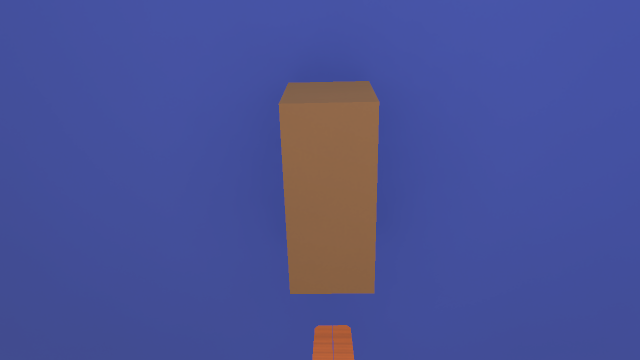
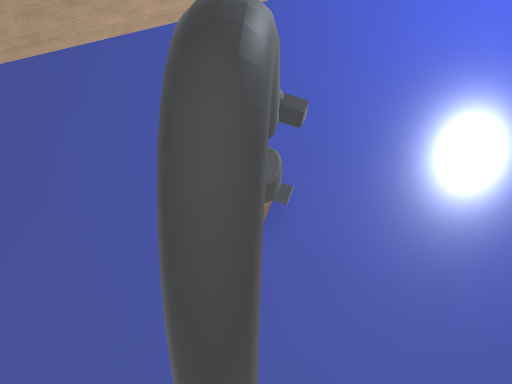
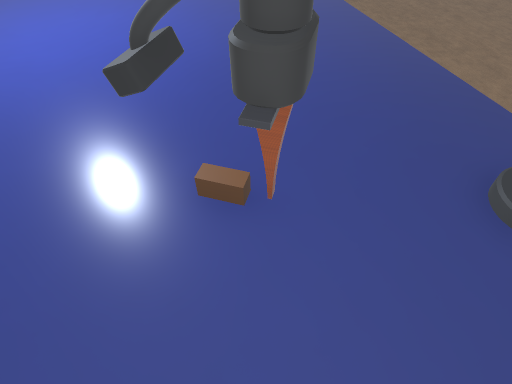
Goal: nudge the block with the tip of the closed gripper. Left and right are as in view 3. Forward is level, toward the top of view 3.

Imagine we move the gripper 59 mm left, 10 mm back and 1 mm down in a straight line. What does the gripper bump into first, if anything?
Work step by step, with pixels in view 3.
Path of the gripper's tip: [271, 195] to [211, 205]
Height above the table: 11 mm to 10 mm
After 25 mm, a finger hits the block at [244, 183].
Answer: The block
